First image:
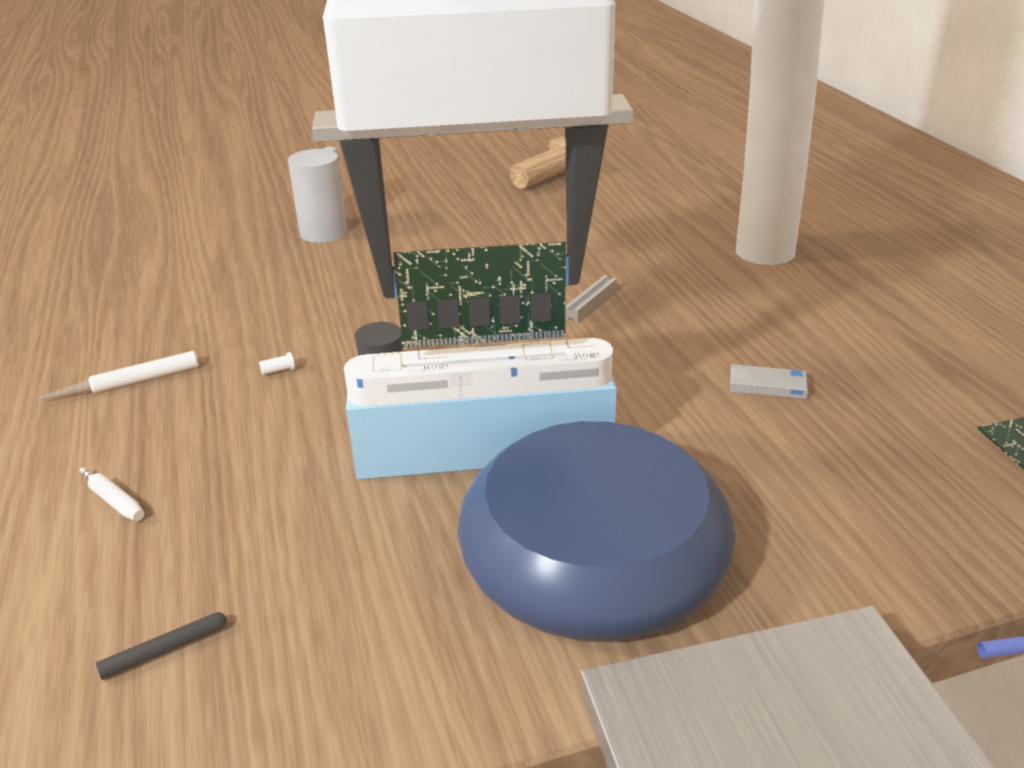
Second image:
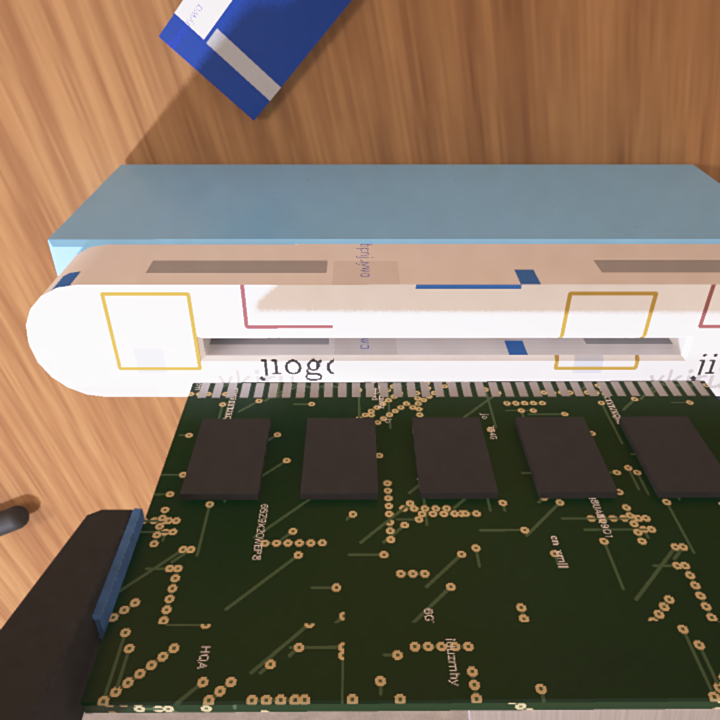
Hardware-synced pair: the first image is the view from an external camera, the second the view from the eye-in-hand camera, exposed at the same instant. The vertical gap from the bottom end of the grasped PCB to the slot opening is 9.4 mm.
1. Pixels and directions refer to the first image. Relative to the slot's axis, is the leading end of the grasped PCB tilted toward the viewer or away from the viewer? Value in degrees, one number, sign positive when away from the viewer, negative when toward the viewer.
0
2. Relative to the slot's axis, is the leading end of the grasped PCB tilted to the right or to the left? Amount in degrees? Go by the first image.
0°
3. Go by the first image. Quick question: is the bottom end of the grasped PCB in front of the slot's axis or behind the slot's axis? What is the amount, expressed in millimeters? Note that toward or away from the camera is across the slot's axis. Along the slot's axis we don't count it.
in front, 0.4 mm
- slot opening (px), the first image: (486, 358)
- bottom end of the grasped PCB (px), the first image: (484, 342)
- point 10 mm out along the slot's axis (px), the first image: (485, 340)
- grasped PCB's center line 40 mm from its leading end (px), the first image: (480, 264)
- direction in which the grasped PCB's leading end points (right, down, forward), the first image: [0.02, 0.83, 0.55]
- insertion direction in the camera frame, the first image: [0.02, 0.83, 0.56]
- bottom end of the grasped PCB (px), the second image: (448, 385)
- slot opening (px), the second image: (444, 348)
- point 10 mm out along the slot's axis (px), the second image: (452, 385)
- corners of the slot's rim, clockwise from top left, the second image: (201, 340), (688, 339), (682, 357), (204, 357)
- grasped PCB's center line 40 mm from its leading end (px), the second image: (496, 622)
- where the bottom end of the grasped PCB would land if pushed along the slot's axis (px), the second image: (441, 350)
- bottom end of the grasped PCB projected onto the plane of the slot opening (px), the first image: (485, 359)
